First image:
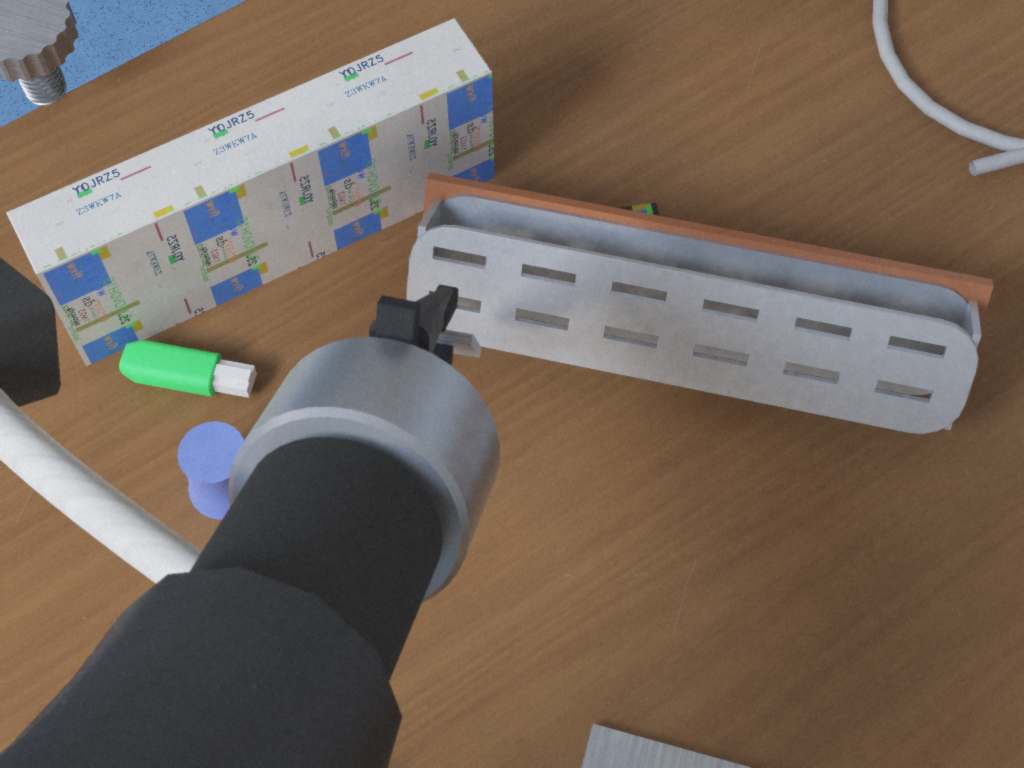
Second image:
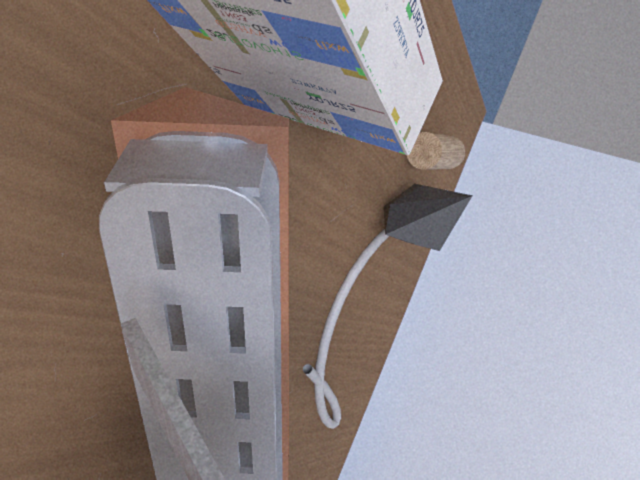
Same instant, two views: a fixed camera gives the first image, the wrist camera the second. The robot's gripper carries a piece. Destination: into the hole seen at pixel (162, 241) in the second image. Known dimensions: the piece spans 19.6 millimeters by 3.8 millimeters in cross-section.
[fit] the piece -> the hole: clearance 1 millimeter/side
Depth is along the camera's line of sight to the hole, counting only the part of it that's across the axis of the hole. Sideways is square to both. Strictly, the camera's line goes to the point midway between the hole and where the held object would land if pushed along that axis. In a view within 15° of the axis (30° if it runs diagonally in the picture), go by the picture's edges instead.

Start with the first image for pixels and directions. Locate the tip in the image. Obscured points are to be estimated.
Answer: x=455, y=348
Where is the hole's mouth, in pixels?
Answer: x=454, y=301
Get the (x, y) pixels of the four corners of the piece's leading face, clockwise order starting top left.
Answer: x=430, y=339, x=481, y=348, x=479, y=357, x=429, y=349
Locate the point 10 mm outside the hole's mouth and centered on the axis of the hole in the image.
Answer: x=448, y=313
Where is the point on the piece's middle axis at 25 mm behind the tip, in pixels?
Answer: x=451, y=344
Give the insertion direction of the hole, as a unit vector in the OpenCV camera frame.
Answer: [0.20, -0.51, 0.84]
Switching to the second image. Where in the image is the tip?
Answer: x=134, y=345
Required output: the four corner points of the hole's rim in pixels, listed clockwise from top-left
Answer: x=147, y=211, x=167, y=211, x=175, y=270, x=157, y=269
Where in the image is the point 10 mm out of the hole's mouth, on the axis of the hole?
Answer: x=154, y=262
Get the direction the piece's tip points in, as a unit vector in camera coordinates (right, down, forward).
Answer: [-0.55, -0.57, 0.61]
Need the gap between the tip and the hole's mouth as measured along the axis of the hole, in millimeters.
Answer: 34.1
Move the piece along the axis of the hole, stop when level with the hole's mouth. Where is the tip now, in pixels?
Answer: x=164, y=263
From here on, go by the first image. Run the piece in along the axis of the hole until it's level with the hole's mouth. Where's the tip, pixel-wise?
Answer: x=474, y=306
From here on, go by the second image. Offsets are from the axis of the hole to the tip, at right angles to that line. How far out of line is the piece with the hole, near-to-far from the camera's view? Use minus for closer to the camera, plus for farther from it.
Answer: +7.8 mm
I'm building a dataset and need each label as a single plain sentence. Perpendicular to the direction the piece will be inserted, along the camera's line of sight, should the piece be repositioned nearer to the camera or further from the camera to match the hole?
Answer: It should be repositioned nearer to the camera.
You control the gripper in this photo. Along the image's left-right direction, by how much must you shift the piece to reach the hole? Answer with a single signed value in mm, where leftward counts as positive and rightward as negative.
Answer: +2.8 mm
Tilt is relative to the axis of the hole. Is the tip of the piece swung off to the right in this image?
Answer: No.
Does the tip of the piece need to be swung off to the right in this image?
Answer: Yes.
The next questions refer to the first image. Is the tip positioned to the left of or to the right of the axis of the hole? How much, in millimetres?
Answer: 8.1 mm right
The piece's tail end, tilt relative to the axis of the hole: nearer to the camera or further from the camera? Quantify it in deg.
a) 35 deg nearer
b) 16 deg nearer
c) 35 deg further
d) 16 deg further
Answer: a
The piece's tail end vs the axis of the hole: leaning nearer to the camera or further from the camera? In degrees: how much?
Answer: 35 deg nearer
